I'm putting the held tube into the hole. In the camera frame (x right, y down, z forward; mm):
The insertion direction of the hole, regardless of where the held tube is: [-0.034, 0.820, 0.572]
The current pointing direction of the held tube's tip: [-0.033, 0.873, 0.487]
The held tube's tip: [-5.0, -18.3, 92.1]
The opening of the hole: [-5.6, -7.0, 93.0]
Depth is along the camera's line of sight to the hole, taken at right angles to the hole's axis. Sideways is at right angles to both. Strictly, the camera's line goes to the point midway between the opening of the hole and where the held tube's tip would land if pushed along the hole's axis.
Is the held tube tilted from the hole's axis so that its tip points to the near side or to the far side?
Near side
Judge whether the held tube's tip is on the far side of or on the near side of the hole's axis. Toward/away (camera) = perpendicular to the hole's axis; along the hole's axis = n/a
Far side
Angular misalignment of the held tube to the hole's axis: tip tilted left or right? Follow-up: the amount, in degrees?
Left, 0.2°
